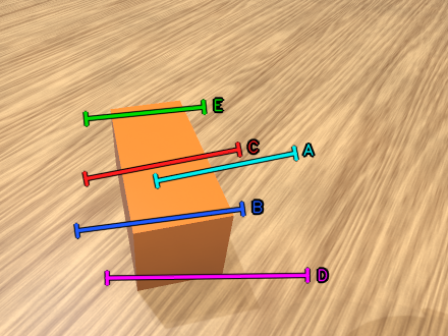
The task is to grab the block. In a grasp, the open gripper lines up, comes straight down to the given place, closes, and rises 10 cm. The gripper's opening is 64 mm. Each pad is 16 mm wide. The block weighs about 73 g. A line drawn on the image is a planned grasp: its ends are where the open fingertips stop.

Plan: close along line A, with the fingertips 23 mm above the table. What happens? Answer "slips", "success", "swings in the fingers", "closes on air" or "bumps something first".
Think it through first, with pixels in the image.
Open fingertips: (156, 181) and (295, 153)
Way in: a finger hits the block at (151, 145).
Answer: bumps something first
